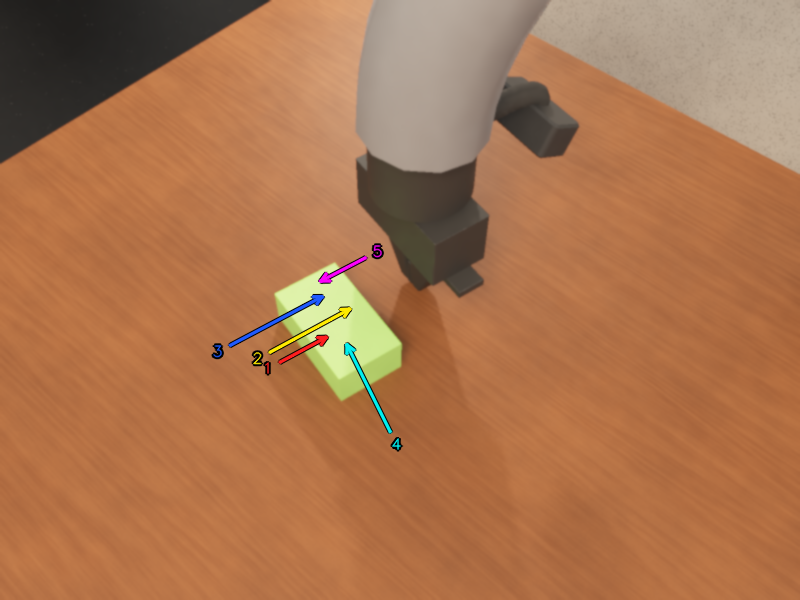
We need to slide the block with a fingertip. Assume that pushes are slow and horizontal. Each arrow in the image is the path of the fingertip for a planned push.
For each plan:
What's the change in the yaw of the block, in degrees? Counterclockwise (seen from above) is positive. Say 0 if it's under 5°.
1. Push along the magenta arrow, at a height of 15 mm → 19
